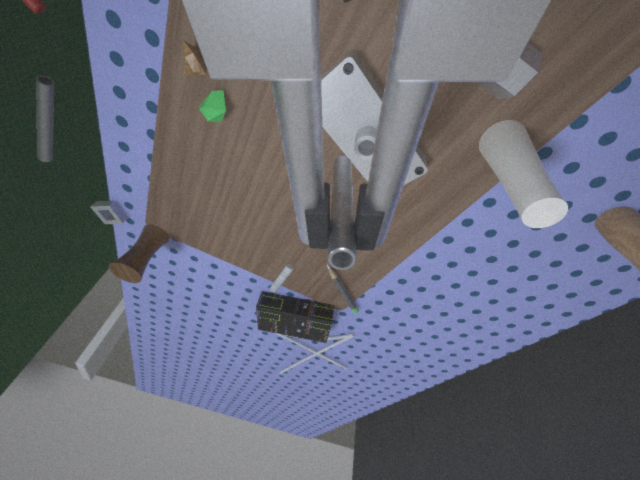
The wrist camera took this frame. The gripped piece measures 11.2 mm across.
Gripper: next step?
Tilt the gripped piece's back end 5° left and 8° away from the camera, pivoting on its tip. Shift the gripped piece 0.0142 m right and 0.0017 m away from the camera. Then push it straight in.
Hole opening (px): [366, 148]
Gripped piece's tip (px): [342, 164]
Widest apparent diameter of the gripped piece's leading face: 18 px
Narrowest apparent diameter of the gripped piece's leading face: 17 px
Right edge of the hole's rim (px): [375, 149]
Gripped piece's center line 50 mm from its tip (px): [342, 204]
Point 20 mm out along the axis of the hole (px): [365, 163]
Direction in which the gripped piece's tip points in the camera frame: [0.06, -0.60, 0.79]
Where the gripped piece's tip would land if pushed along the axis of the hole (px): [346, 143]
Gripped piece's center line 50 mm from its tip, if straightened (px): [332, 214]
